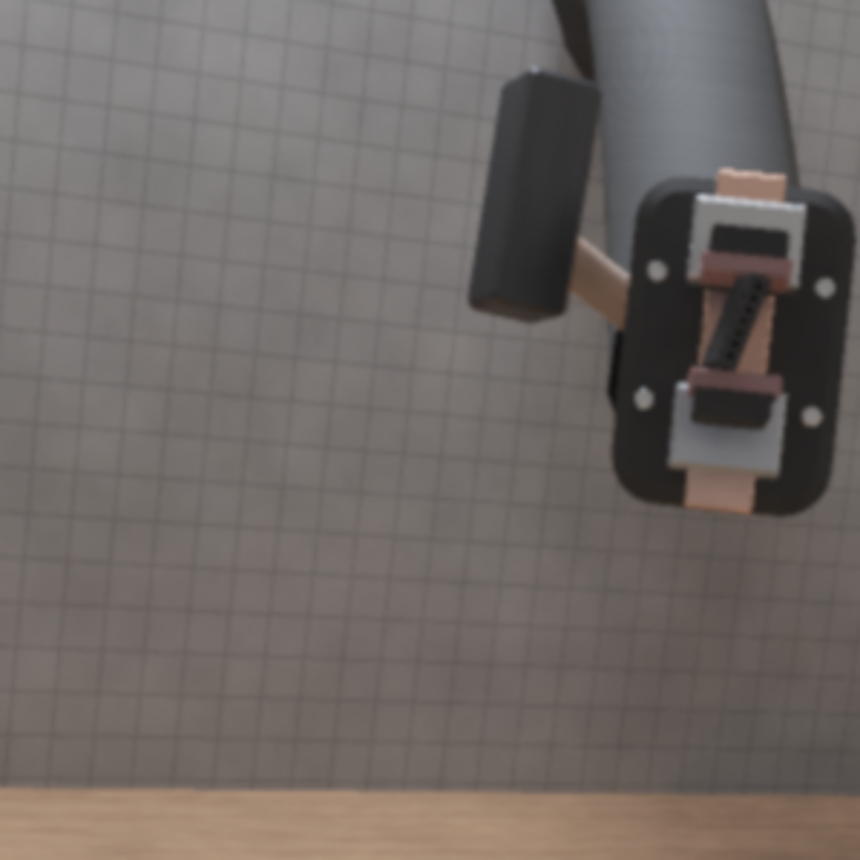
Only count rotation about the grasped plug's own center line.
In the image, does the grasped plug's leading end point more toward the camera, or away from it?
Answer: toward
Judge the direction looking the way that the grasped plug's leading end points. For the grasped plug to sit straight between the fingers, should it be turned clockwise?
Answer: yes
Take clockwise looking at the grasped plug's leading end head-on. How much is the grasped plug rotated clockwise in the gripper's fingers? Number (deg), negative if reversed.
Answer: 16.1
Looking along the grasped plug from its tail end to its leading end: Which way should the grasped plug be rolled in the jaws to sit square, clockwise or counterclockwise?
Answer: clockwise
